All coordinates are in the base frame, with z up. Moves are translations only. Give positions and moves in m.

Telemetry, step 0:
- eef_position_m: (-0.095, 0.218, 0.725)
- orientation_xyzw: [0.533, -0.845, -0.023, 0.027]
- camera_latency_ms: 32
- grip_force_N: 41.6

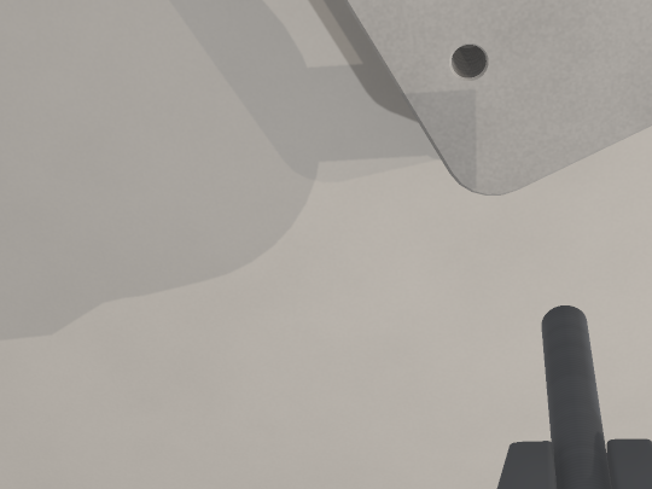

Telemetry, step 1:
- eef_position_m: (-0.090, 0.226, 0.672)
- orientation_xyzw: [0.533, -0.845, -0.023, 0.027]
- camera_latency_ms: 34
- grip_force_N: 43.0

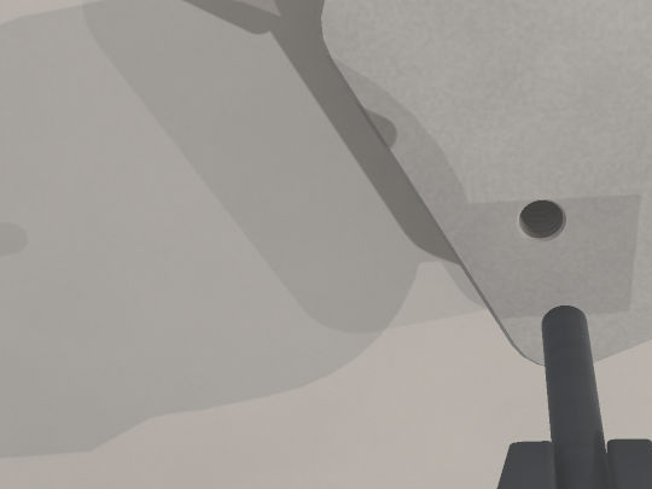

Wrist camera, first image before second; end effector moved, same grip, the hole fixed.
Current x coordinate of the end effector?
-0.090 m
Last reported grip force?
43.0 N
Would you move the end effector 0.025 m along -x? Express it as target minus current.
(-0.025, 0.000, 0.000)
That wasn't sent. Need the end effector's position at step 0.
(-0.095, 0.218, 0.725)
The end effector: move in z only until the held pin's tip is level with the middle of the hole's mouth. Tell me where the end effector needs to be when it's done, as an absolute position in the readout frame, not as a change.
(-0.090, 0.226, 0.645)
